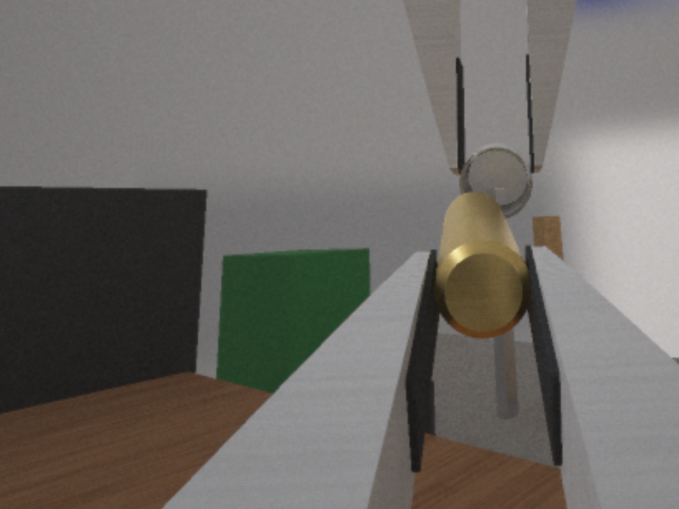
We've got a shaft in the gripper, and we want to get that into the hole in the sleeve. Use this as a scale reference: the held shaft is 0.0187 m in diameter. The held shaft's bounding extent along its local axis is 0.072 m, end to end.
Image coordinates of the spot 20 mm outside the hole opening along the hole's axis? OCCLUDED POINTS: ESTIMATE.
(492, 191)
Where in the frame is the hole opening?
(495, 183)
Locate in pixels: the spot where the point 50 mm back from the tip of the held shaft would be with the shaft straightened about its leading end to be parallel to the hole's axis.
(456, 262)
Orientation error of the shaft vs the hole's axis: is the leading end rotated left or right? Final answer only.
Left
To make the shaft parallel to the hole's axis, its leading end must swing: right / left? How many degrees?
Right, 6 degrees
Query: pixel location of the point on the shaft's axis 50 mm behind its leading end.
(479, 262)
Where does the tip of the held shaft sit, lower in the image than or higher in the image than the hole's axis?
Lower
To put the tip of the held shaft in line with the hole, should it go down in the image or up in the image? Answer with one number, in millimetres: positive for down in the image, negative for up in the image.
-10.3
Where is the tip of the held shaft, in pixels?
(474, 220)
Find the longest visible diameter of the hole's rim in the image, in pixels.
66 px
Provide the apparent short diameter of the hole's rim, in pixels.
64 px
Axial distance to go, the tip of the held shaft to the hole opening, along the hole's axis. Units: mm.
Hard to tell from nearly end-on: about 2 to 22 mm. A look from the side would help.
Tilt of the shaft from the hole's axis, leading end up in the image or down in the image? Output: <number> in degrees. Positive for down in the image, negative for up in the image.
0
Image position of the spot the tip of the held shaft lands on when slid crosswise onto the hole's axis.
(494, 188)
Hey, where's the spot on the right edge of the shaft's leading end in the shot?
(497, 220)
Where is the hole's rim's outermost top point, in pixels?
(495, 150)
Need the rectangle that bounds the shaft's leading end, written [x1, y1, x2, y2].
[451, 197, 497, 243]
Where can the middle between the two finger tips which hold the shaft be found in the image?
(482, 278)
